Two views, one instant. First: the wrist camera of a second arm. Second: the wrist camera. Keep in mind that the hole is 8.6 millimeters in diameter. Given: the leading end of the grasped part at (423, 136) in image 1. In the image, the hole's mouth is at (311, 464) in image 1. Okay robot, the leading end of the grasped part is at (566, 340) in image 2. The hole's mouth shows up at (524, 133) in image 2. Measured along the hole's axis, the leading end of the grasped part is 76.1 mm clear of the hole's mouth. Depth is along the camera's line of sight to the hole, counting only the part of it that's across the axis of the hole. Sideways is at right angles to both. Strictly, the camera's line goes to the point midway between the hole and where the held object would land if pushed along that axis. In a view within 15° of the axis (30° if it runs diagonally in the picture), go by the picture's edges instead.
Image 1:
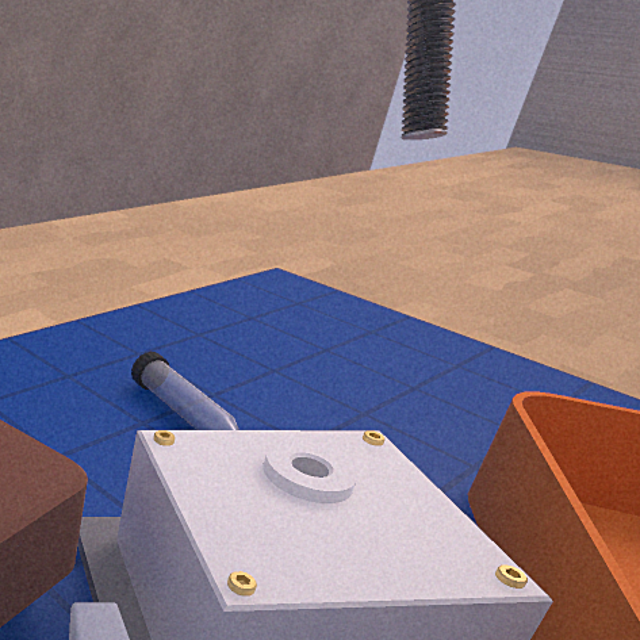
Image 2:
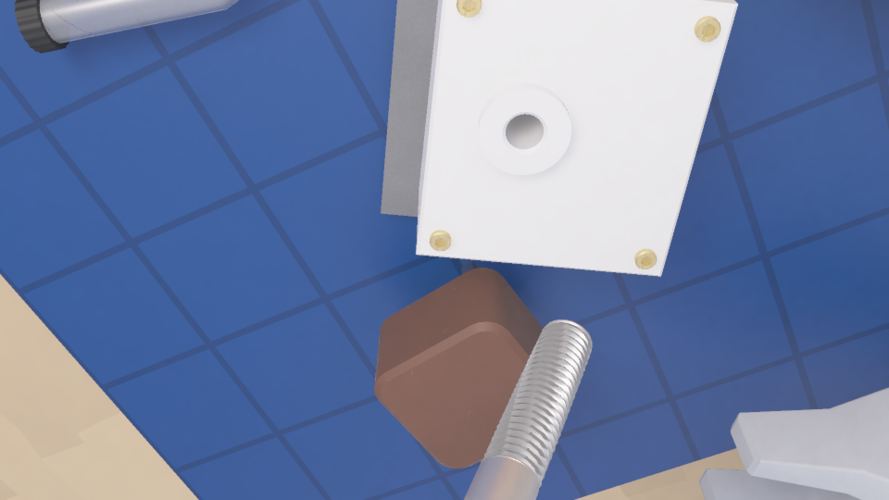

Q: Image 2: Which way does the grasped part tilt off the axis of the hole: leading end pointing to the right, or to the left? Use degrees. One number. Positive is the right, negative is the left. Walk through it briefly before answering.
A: Leading end at (566, 340)
30 mm back along its center line: (506, 485)
If it were straight, that would be at (597, 494)
The difference has a component of 88.3 px to the left
At about 8.36 px/mm, that's 88.3 / 8.36 = 10.6 mm
Its back end leans asin(10.6 / 30) = 21° that way, so its leading end points to the right
Final answer: 21
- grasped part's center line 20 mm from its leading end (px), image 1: (430, 25)
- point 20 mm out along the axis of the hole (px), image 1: (335, 392)
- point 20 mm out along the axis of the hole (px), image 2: (532, 173)
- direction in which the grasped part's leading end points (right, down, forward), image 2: [0.36, -0.50, 0.79]
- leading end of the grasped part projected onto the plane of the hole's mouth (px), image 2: (525, 130)
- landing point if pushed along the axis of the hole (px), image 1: (313, 464)
